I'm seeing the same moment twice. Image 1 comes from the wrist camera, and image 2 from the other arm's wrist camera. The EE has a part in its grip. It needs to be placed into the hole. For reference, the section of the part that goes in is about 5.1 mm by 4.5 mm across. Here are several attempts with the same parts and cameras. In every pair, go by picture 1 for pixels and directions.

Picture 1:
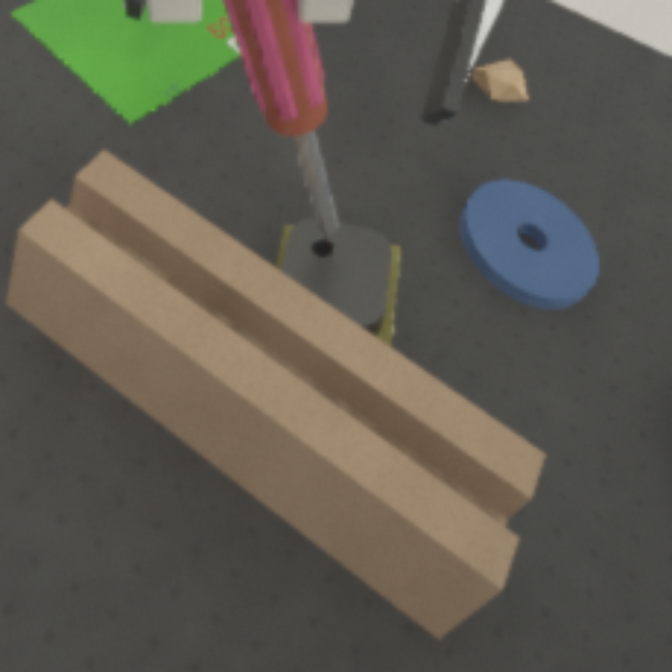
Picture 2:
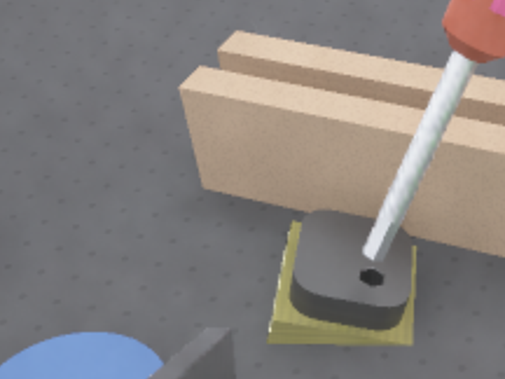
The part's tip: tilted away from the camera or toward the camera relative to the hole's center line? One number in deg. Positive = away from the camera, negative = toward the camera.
11
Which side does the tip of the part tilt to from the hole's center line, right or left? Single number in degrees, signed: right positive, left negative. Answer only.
11
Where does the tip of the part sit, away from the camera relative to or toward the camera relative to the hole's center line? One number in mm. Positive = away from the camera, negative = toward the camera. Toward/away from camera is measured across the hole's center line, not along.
0.9

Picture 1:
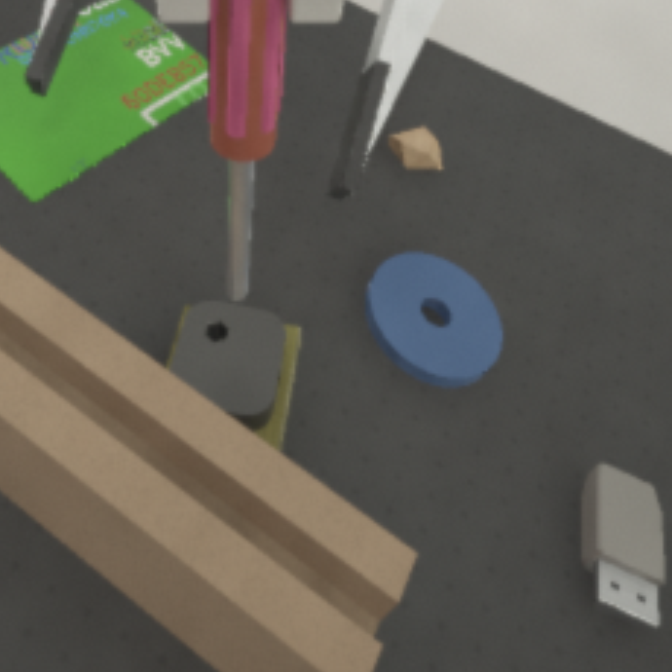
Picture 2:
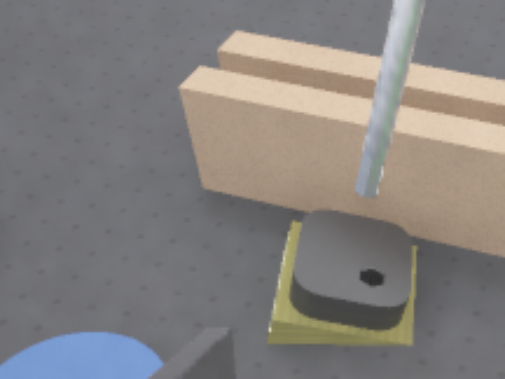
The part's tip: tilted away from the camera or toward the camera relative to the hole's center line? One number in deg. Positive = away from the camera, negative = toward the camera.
-1
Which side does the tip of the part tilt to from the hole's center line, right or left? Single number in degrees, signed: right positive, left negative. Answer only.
0
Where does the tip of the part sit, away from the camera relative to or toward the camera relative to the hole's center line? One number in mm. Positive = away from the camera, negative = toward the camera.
-3.6

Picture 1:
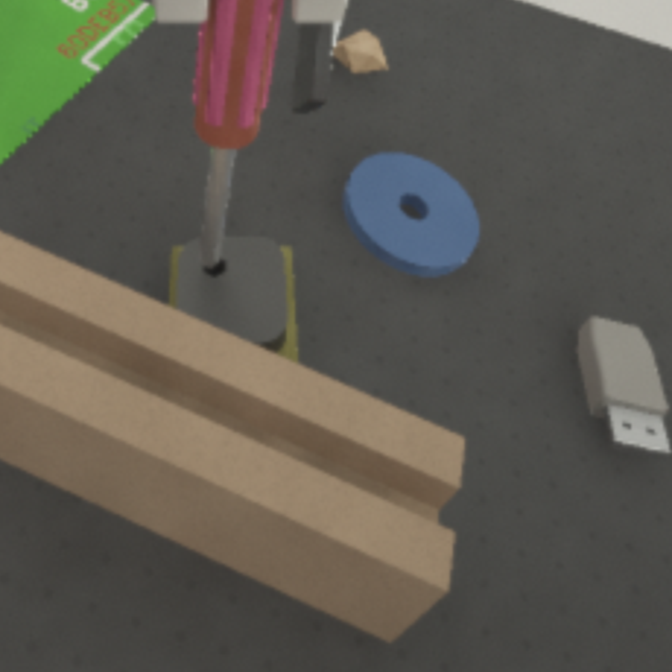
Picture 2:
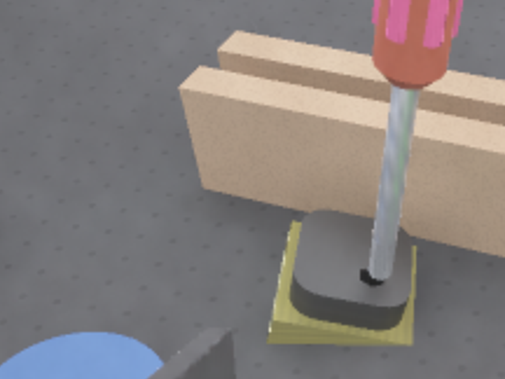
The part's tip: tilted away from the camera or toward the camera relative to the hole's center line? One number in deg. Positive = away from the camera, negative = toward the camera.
1
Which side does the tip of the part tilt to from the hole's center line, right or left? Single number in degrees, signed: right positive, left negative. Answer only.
-5
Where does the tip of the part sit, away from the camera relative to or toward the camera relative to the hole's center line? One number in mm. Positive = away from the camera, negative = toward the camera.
0.6

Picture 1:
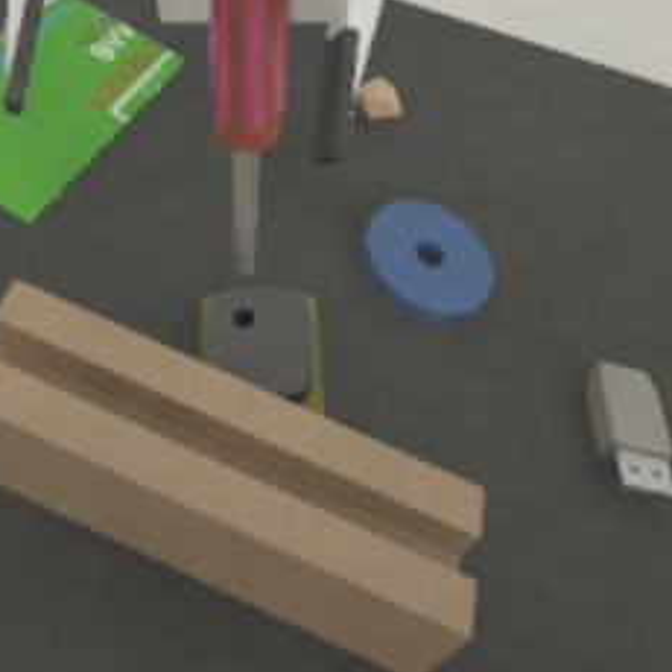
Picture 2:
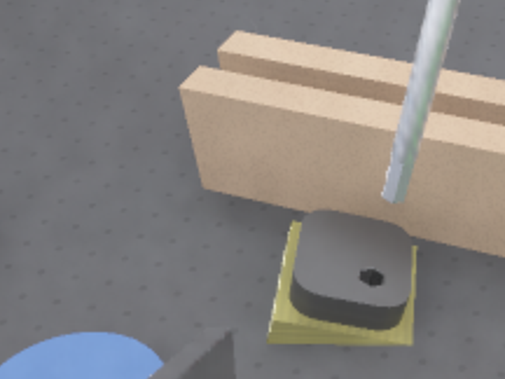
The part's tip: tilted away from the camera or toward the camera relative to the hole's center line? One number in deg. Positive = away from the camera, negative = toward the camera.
0
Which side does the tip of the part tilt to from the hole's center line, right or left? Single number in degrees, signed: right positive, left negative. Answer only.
0
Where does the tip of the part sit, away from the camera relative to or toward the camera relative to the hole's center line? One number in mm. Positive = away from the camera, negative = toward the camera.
0.0

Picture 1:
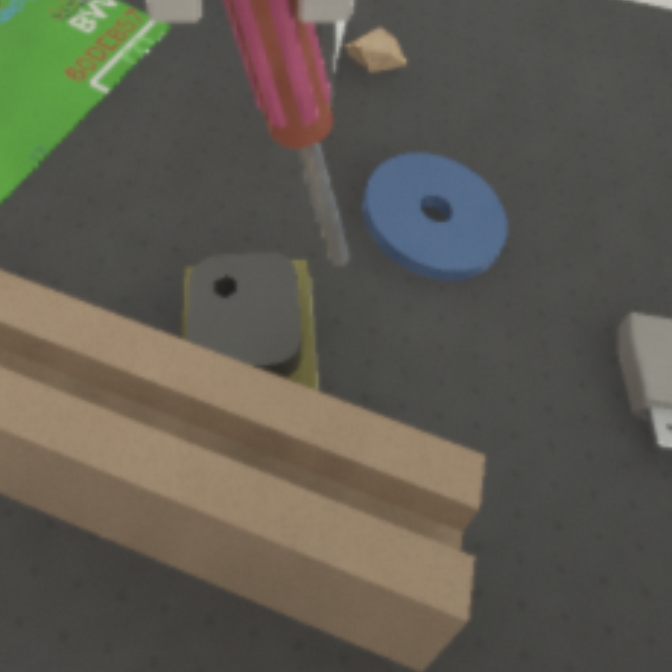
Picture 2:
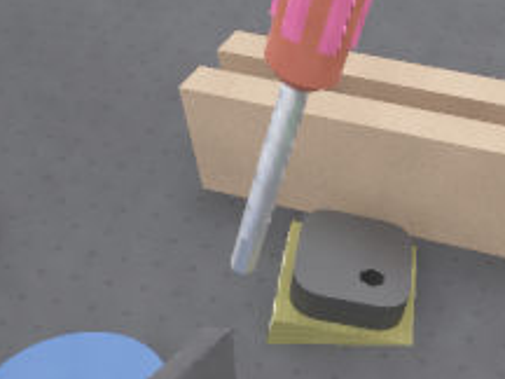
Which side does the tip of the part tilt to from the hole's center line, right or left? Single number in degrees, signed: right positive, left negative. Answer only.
8
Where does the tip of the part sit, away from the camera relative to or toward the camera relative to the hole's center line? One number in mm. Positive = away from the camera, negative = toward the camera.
3.6

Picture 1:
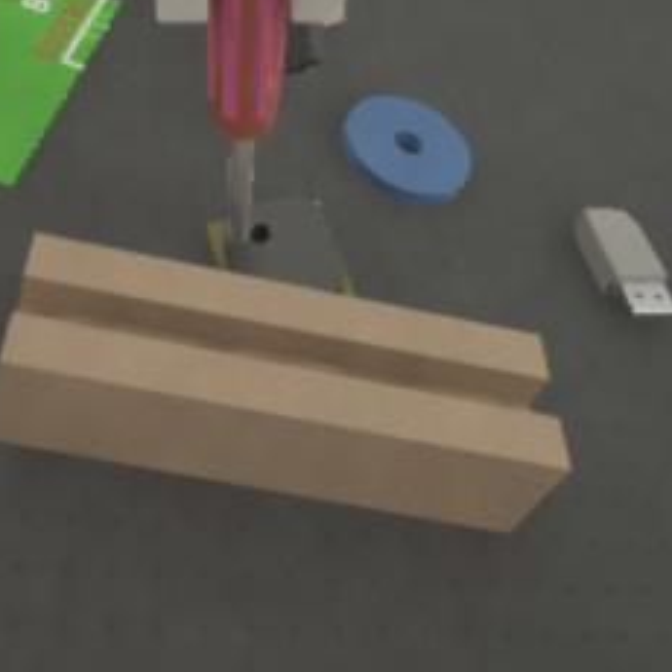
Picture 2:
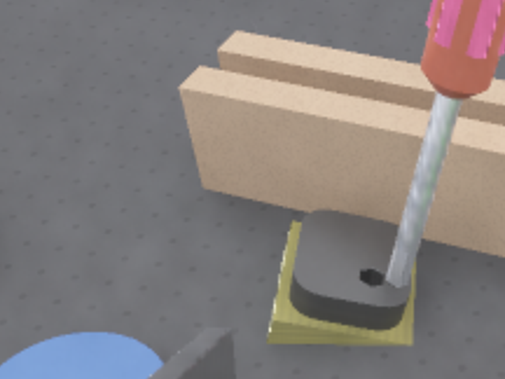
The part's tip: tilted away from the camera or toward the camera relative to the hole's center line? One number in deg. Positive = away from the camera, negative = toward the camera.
4
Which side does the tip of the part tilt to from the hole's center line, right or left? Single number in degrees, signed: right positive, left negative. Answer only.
-1
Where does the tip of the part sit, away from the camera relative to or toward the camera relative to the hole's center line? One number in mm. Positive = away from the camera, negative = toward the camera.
-1.4
